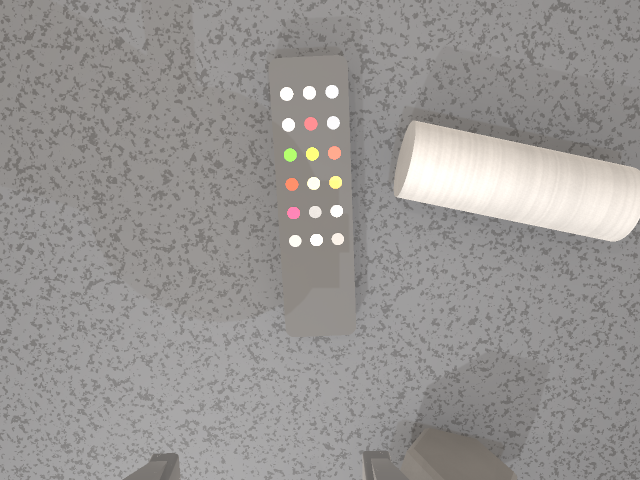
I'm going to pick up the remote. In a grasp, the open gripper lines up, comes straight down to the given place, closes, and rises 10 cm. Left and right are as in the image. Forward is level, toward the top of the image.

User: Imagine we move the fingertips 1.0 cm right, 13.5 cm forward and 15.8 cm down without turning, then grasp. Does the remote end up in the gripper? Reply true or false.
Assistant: true

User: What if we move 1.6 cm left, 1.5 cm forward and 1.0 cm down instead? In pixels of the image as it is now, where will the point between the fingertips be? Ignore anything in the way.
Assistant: [223, 416]

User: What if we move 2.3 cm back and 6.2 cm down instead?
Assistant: [285, 427]

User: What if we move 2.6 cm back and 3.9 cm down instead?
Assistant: [281, 468]

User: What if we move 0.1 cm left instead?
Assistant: [268, 478]
